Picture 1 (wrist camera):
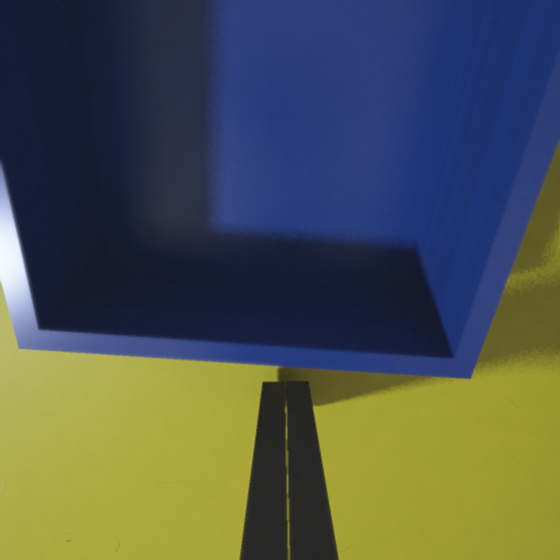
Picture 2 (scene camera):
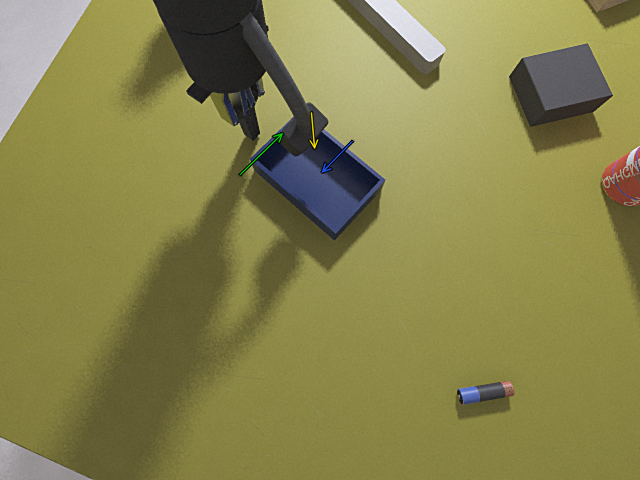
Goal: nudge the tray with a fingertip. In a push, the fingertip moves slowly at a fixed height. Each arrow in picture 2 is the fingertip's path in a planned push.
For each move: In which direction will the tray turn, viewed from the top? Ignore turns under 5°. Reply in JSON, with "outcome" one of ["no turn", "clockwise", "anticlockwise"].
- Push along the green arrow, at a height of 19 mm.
{"outcome": "clockwise"}
